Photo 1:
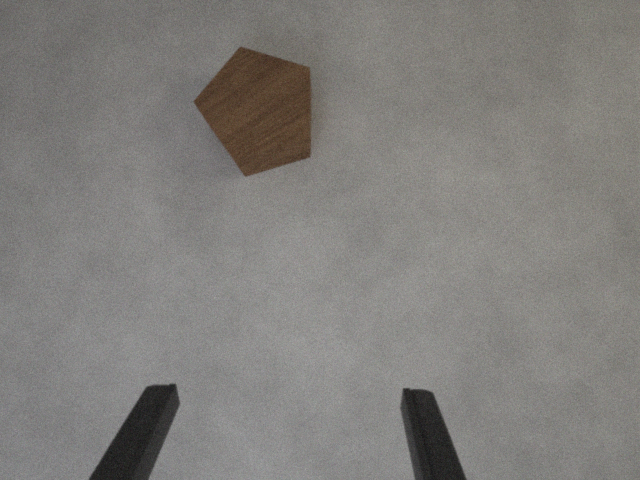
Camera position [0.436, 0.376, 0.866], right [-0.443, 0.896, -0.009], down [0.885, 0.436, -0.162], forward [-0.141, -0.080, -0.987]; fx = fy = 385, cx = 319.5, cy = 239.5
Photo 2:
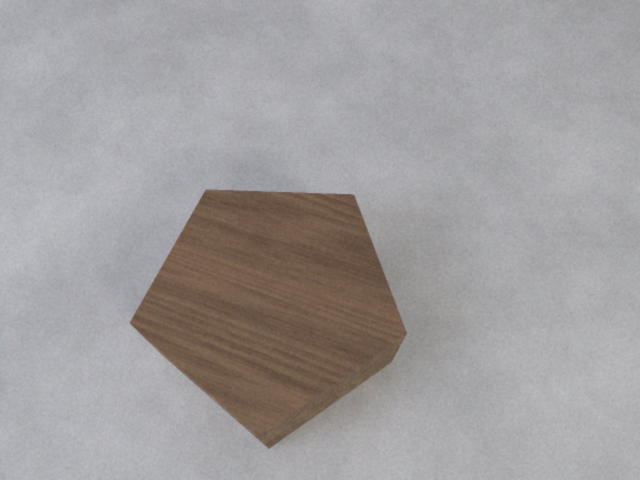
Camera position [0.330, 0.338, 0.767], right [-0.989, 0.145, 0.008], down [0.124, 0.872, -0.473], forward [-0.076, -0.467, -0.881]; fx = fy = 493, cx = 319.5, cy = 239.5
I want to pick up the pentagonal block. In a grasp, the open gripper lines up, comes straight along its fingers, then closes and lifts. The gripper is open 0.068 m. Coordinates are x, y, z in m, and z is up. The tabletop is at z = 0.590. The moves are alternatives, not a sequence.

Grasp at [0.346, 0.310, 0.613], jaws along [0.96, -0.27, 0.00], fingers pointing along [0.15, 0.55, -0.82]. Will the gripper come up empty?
Yes.

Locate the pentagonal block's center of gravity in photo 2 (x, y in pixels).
[275, 306]

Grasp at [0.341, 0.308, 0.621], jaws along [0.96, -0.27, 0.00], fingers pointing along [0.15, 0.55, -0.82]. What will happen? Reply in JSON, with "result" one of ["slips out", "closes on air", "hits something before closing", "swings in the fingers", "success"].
{"result": "slips out"}
